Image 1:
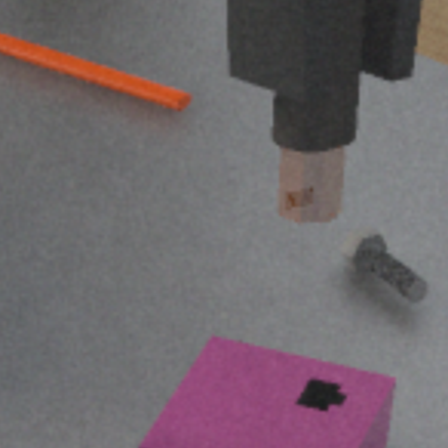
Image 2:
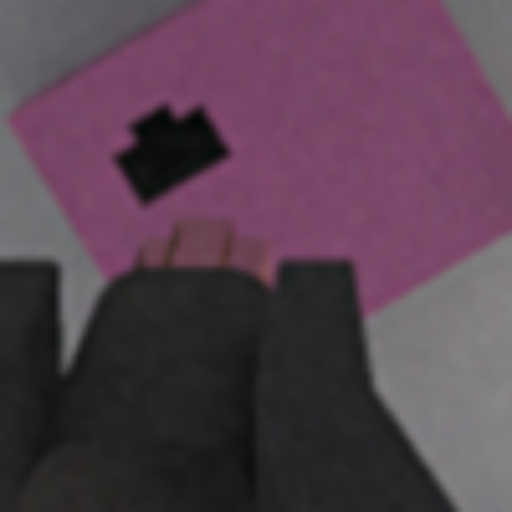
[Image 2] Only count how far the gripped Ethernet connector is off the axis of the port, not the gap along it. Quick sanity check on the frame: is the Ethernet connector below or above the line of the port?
Below
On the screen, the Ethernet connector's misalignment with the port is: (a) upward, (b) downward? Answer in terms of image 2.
(b) downward
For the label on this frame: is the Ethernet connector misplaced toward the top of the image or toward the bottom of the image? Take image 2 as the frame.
Bottom
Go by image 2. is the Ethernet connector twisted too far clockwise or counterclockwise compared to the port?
clockwise
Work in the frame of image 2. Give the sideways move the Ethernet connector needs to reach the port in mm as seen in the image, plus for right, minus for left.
-6 mm
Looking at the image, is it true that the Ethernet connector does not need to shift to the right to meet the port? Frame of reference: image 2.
Yes
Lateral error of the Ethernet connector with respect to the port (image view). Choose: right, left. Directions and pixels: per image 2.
Right
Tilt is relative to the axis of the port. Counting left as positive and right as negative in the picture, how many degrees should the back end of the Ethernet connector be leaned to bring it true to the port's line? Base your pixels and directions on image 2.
-3.5°
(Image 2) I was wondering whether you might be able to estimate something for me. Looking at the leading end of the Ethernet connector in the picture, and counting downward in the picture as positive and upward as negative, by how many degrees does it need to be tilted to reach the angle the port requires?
+7.4°
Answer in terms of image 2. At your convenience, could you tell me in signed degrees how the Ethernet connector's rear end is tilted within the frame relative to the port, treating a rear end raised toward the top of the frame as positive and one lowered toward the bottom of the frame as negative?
-7.4°
